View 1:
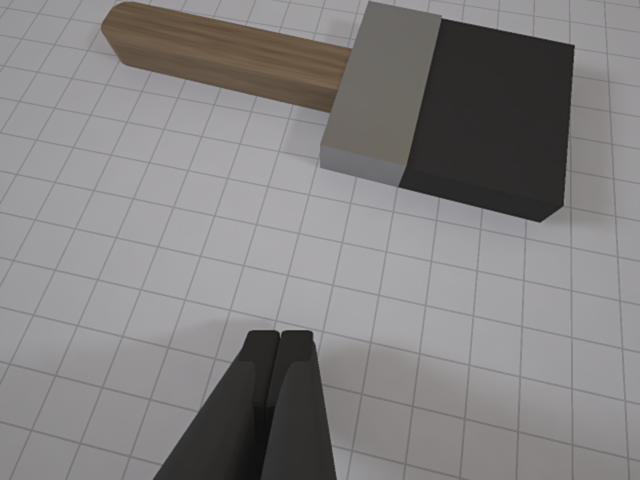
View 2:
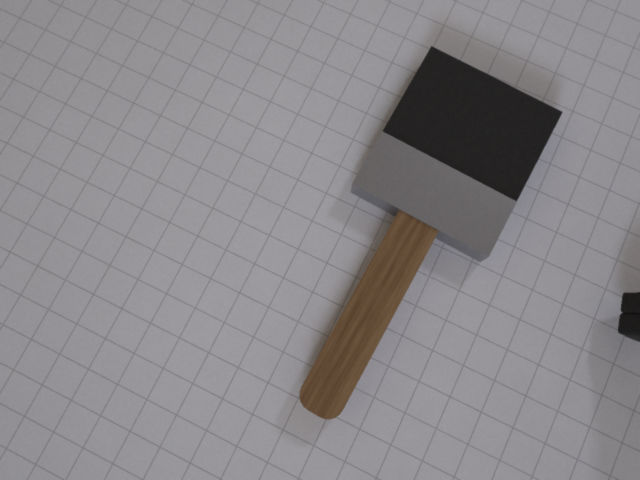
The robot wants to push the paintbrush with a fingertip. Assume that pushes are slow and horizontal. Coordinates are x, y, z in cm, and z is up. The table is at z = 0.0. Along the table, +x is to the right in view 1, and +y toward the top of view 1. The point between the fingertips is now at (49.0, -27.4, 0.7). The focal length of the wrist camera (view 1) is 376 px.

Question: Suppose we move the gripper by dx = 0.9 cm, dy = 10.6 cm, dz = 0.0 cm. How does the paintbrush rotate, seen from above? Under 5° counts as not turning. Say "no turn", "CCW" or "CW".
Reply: CW

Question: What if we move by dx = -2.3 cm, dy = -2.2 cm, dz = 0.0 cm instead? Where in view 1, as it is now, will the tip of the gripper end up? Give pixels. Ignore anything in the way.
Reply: (180, 466)
